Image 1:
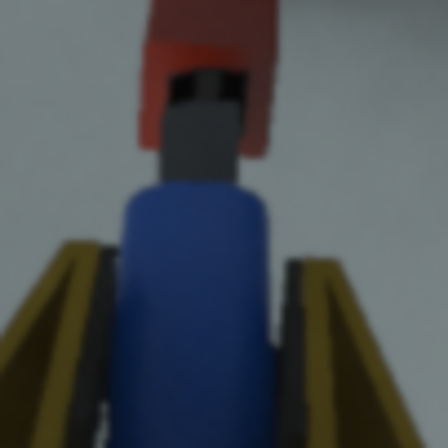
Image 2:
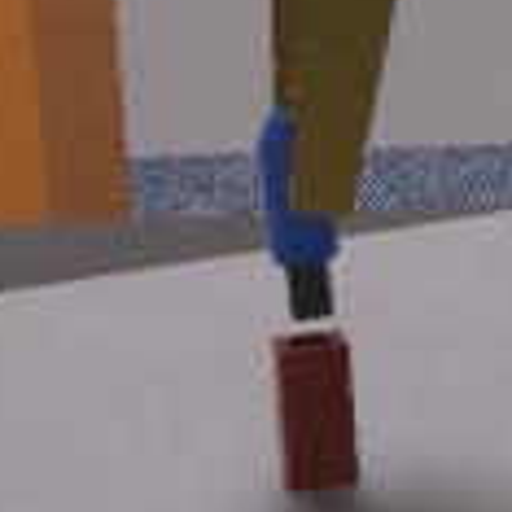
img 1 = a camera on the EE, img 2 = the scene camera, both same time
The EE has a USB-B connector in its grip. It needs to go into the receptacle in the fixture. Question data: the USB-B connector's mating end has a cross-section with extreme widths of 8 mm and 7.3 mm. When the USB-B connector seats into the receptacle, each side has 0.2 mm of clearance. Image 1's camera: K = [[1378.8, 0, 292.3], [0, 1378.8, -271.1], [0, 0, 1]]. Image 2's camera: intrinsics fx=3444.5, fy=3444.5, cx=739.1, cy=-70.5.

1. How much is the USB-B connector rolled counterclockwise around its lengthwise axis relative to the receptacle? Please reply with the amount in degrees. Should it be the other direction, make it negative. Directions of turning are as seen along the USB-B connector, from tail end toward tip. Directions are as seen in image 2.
0
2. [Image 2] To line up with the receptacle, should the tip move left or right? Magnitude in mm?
left, 1 mm
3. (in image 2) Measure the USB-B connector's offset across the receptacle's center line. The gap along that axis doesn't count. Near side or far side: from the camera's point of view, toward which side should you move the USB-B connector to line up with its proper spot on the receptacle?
Near side
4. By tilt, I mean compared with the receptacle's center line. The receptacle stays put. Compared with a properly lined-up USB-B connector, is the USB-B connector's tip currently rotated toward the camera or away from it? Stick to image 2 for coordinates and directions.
The tip is rotated 3° away from the camera.
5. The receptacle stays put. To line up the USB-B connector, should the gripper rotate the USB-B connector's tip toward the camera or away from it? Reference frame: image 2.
Rotate the tip 3° toward the camera.
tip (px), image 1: (197, 130)
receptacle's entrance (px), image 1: (206, 101)
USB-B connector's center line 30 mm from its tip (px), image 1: (190, 416)
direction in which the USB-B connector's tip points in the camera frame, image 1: [-0.04, -0.48, 0.87]
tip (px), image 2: (311, 314)
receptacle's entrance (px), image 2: (309, 341)
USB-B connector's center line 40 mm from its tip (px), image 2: (288, 119)
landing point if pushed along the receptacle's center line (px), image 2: (313, 339)
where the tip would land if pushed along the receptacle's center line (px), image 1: (201, 94)
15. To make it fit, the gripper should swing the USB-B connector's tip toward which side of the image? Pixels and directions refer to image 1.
Right
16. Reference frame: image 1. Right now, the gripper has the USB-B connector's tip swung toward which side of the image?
Left
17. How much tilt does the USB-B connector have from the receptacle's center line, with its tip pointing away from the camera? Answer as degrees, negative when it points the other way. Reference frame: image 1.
-3
